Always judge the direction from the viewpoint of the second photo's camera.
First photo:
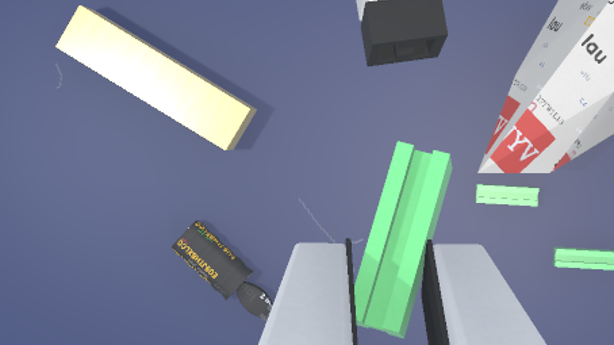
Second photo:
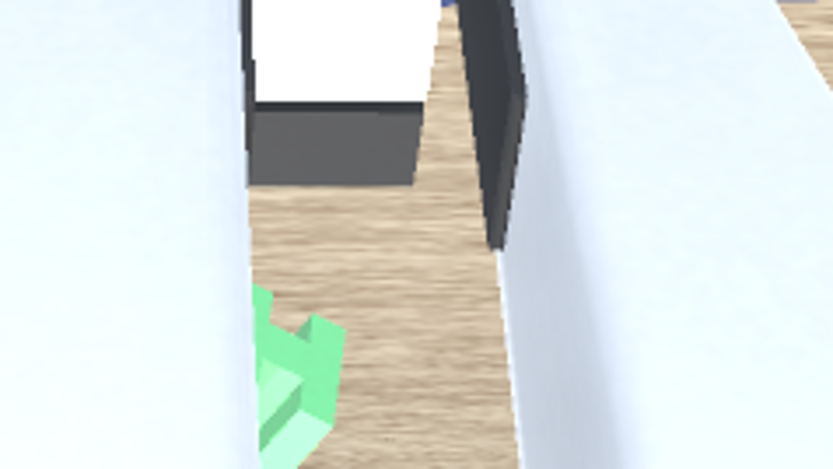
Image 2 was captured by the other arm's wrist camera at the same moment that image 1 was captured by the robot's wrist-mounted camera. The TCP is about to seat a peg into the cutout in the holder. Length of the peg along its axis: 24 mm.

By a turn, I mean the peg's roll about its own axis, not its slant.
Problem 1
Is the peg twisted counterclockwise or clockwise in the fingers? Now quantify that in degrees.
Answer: clockwise, 11.5 degrees

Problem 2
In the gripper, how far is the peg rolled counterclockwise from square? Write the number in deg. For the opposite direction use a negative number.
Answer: -11.5
